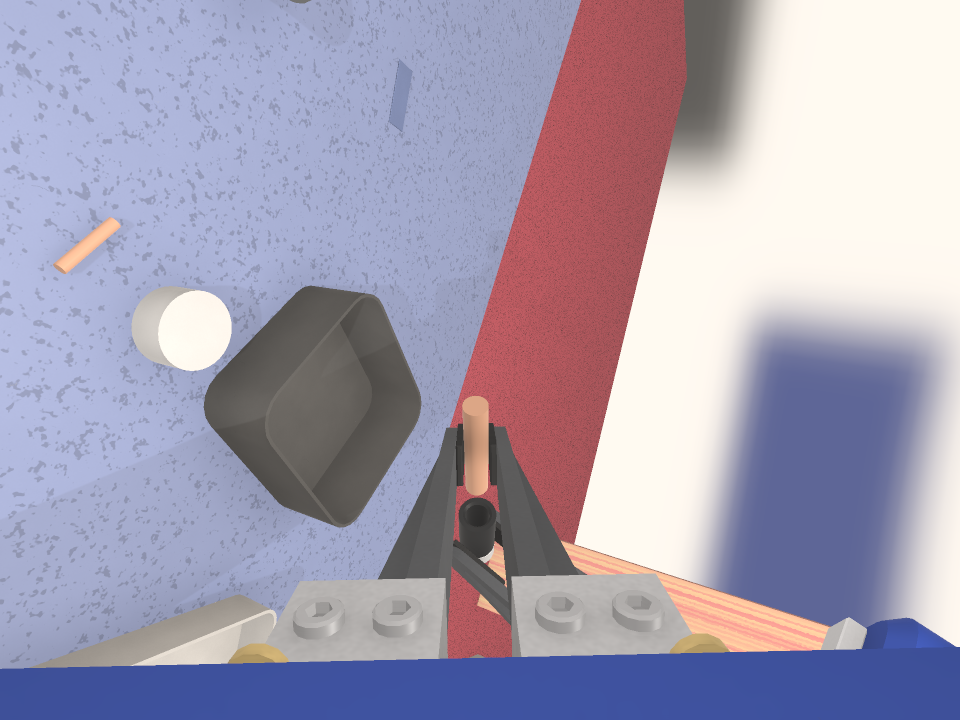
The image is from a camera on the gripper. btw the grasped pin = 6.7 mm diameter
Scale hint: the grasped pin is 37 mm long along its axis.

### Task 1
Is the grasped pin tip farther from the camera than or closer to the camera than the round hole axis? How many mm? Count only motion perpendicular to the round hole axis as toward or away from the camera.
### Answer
farther, 4.7 mm
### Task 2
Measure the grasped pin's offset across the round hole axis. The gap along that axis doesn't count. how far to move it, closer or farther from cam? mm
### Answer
closer, 4.7 mm
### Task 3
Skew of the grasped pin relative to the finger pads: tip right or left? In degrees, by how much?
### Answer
0 degrees
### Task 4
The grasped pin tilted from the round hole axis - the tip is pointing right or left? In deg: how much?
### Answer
right, 1 degree
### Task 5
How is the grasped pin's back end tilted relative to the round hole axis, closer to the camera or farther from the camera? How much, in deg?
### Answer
farther, 2 degrees
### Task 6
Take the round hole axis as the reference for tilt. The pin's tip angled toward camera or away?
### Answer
toward
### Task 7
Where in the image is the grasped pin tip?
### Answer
[476, 485]
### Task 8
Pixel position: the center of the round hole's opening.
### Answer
[477, 514]
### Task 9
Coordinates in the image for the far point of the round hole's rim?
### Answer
[477, 503]
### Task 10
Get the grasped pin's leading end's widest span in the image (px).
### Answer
22 px
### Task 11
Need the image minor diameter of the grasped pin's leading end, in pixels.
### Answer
19 px
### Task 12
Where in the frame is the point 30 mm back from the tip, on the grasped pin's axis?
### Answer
[475, 422]
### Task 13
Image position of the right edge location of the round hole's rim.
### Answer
[489, 514]
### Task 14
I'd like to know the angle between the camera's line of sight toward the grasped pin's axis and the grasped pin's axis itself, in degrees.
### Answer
33 degrees
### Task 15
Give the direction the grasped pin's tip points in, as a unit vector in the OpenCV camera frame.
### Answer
[0.01, 0.71, 0.70]
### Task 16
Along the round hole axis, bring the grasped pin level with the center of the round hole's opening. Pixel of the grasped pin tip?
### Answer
[476, 500]
